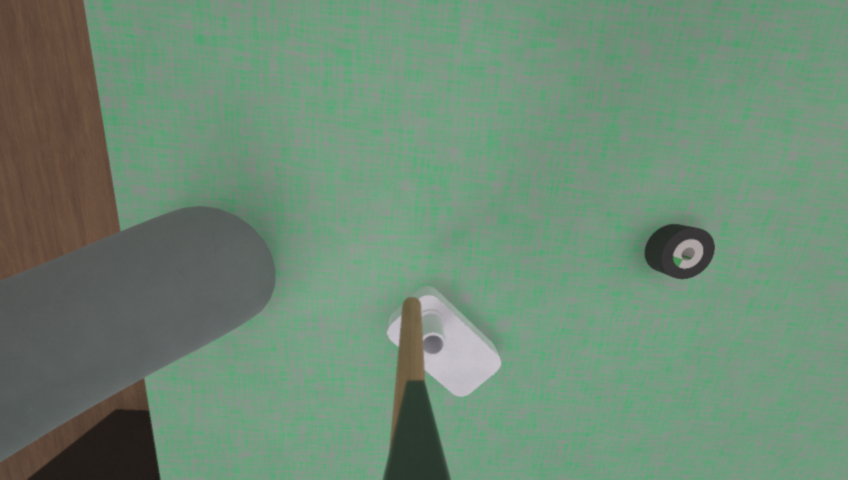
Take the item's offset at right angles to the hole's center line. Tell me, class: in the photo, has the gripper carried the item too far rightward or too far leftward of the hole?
It has carried it too far leftward.
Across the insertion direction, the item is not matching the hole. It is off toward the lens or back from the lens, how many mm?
Toward the lens, 30.7 mm.
